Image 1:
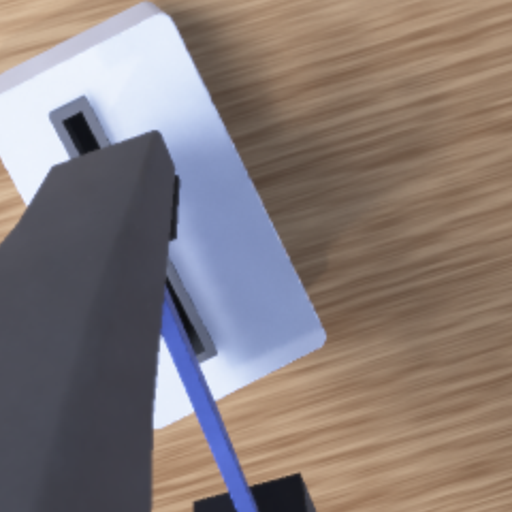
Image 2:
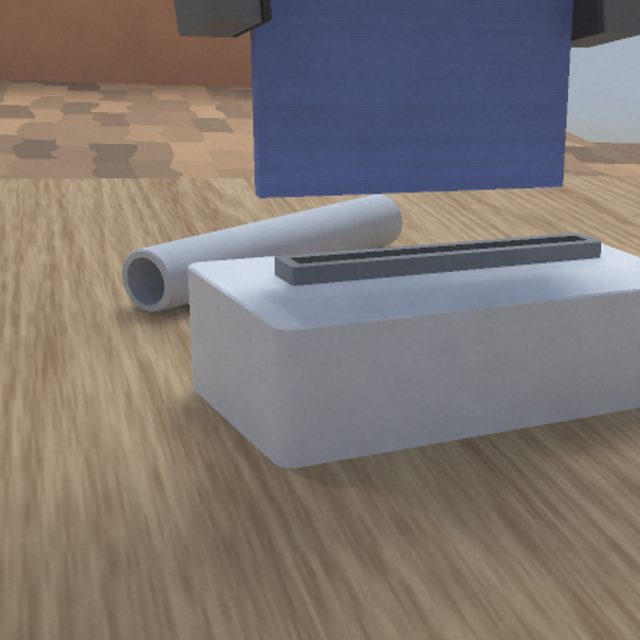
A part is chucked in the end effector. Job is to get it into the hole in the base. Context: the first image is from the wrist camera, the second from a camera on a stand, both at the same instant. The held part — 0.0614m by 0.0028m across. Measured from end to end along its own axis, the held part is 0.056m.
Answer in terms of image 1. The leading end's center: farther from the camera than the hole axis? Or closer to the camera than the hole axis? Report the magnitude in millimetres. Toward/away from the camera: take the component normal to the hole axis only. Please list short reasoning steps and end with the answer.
Image 1: leading end at (158,285), hole at (135,239)
Image 2: leading end at (418,191), hole at (448,248)
Let g be the gap along the axis, d the offset away from image 1's camera, and s the offset to the right in image 1
s ≈ 1.3 mm
In image 1 it looks 10.7 mm out along the axis: 0.37 g + 0.93 d - 0.01 s = 10.7
In image 2 it looks 10.5 mm out along the axis: 0.98 g - 0.08 d - 0.21 s = 10.5
Solving: g = 11.6 mm, d = 6.9 mm
Final answer: Farther, 6.9 mm
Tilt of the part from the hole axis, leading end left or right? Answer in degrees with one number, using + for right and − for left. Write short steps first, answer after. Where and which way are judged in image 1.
Leading end at (158,285)
50 mm back along its center line: (205,412)
If it were straight, that would be at (205,411)
The difference has a component of 0.1 px left
At about 6.23 px/mm, that's 0.1 / 6.23 = 0.0 mm
Its back end leans asin(0.0 / 50) = 0° that way
Final answer: 0
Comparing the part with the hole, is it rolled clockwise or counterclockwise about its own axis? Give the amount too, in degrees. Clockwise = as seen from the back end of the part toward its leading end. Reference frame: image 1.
Clockwise, 4 degrees
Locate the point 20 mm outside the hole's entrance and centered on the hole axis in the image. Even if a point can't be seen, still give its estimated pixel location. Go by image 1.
(148,274)
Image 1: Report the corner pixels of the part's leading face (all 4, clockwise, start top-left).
(98,159), (110,154), (216,404), (204,409)
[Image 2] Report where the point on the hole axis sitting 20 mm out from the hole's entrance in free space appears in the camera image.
(450,145)
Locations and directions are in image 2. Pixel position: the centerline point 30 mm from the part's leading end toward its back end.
(420,25)
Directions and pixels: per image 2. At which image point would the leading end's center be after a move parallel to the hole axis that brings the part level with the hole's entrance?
(417,251)
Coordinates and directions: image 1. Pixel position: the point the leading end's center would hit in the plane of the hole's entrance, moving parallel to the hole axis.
(151,264)
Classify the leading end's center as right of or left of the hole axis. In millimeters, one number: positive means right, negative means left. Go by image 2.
-6.0
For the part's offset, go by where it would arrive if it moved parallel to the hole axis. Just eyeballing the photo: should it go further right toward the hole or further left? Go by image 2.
It should go further right.
